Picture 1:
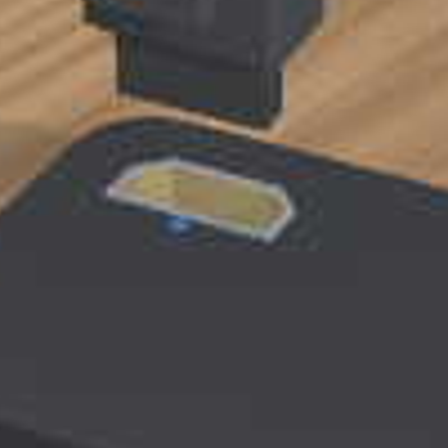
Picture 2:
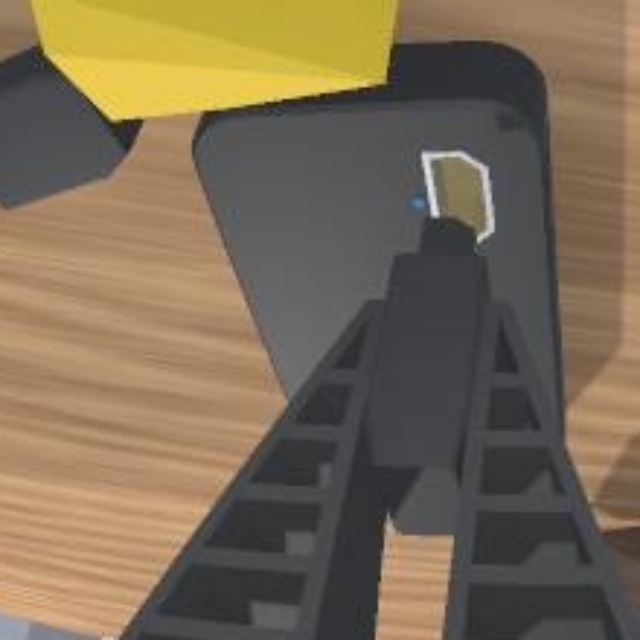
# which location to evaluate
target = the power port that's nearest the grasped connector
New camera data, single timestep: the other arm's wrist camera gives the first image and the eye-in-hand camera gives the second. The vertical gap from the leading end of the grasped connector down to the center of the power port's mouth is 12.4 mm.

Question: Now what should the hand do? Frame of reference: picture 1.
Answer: It's lined up and straight, so slide it straight in.
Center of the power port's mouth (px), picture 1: (206, 195)
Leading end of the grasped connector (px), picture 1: (205, 97)
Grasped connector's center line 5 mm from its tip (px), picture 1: (205, 58)
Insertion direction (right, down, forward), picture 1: [-0.03, 0.88, 0.48]
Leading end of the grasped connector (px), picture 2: (456, 257)
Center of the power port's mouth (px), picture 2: (460, 200)
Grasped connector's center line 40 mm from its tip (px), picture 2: (425, 491)
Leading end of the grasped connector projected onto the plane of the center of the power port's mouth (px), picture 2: (461, 200)
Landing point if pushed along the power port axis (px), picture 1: (206, 193)
